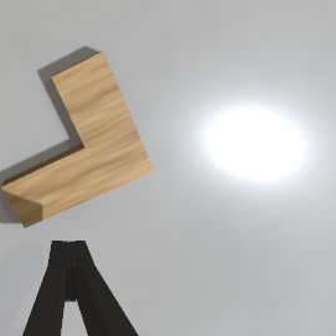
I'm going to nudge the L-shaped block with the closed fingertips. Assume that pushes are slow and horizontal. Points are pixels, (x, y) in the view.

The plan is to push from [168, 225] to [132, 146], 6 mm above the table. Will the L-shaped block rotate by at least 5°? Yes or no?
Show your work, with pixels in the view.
In the view, it goes mostly up.
The center of mass is at [81, 151].
The push's line passes right of the center of mass.
Pushing up, right of the center of mass, turns it counterclockwise.
Answer: Yes
